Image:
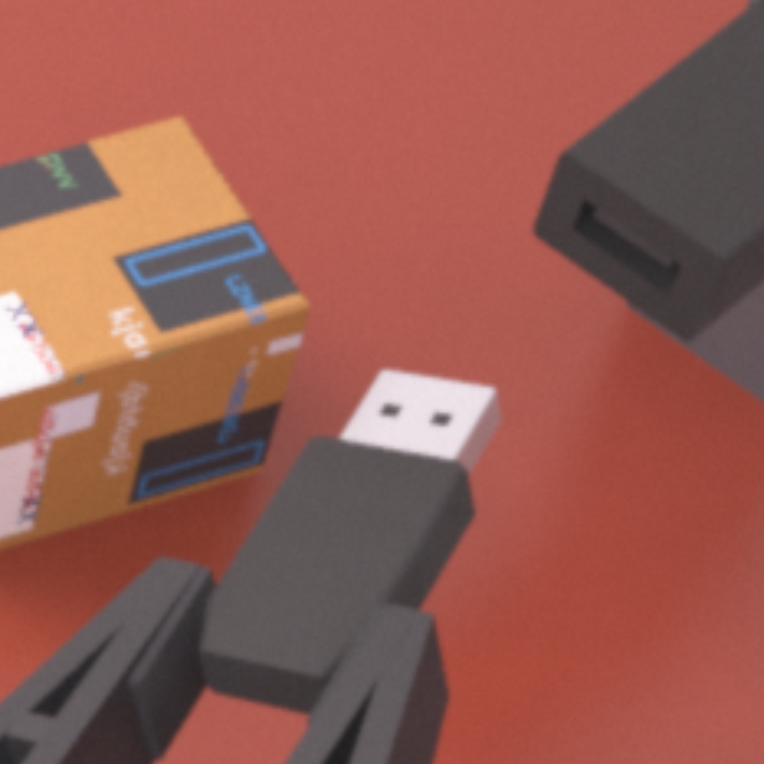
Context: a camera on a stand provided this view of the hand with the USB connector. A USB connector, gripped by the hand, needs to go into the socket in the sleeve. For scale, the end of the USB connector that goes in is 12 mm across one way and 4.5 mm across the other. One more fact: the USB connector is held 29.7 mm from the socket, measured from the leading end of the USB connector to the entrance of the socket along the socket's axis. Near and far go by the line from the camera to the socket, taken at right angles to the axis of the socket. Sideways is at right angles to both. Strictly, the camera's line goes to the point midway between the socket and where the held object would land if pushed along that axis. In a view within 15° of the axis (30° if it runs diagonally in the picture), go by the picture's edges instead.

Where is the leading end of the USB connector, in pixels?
[442, 394]

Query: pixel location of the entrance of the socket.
[625, 247]

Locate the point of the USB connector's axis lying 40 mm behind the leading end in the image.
[272, 671]

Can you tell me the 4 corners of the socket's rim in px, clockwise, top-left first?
[583, 198], [681, 265], [668, 296], [572, 229]

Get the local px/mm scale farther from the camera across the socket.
6.6

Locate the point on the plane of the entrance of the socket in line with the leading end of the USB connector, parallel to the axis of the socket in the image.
[625, 246]

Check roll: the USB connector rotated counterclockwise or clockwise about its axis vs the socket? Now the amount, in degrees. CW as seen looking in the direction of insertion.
counterclockwise, 21.4°

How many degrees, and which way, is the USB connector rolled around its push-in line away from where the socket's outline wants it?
21.4° counterclockwise.

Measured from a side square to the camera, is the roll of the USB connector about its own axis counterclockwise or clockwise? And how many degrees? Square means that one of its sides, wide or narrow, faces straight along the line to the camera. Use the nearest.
counterclockwise, 29.2°

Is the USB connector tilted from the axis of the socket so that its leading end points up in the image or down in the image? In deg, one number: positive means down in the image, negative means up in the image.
-14.9

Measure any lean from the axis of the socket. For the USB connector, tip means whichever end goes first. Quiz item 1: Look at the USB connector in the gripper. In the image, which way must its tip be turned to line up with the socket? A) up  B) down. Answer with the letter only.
B

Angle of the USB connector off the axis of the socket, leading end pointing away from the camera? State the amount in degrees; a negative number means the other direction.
5.4
